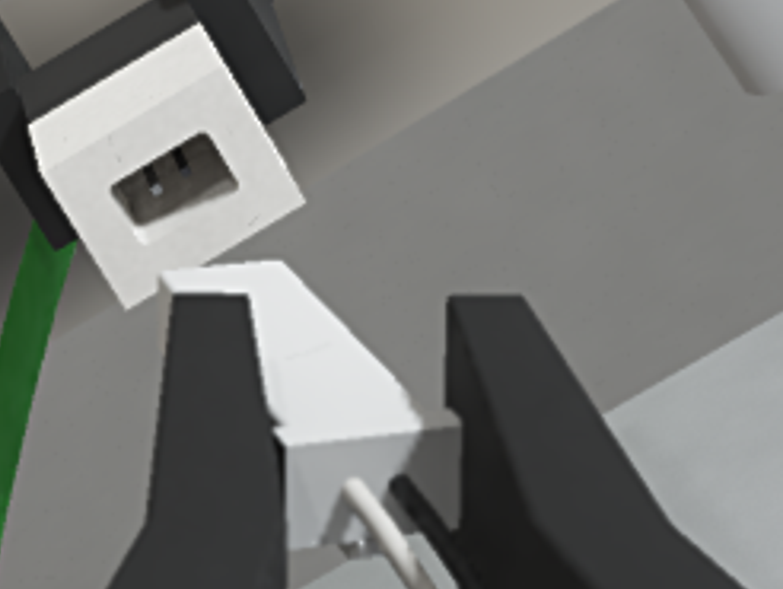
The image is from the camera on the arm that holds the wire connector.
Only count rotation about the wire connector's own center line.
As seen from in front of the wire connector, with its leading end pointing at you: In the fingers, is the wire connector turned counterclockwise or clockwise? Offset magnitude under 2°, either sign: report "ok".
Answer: ok
